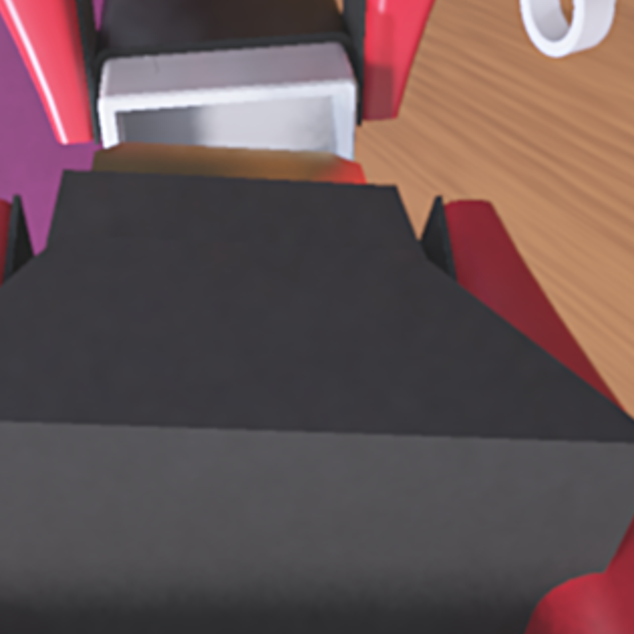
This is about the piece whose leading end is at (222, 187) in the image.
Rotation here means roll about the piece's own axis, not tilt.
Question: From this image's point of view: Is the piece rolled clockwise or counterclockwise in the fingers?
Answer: Clockwise
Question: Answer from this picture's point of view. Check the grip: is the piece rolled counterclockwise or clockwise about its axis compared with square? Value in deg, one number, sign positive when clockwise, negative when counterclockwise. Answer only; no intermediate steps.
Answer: 3
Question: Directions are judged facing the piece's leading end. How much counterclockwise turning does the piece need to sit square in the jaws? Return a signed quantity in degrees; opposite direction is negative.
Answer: -3
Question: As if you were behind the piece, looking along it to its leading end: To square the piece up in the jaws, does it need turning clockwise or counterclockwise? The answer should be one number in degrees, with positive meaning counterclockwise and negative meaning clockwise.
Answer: 3
